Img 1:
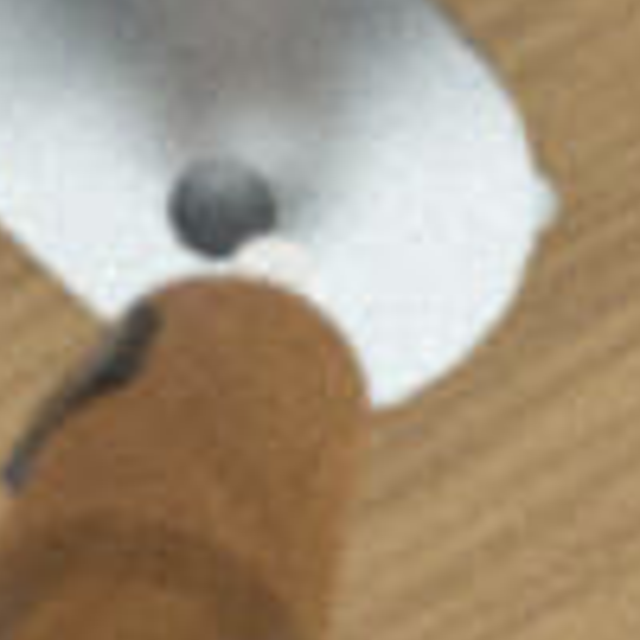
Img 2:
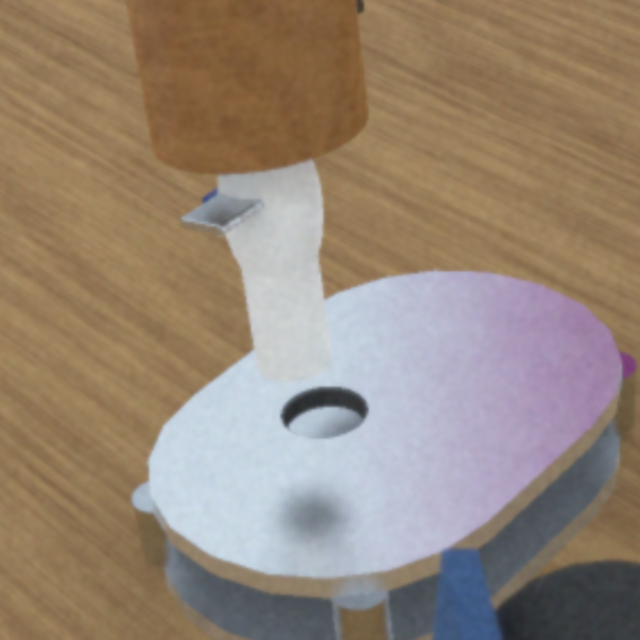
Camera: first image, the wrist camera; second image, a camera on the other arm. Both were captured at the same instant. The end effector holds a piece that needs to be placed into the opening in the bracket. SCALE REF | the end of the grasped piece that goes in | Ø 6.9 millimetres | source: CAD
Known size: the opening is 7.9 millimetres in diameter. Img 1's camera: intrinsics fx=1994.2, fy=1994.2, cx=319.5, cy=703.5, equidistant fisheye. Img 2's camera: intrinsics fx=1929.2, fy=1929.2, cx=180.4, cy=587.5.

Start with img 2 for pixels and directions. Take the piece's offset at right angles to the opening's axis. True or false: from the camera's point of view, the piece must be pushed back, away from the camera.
True
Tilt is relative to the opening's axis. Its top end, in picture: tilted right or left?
left
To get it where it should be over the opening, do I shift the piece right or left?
right
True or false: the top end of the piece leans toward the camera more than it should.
False
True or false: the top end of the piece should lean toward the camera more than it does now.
True
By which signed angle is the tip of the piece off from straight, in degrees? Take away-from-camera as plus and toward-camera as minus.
-7°
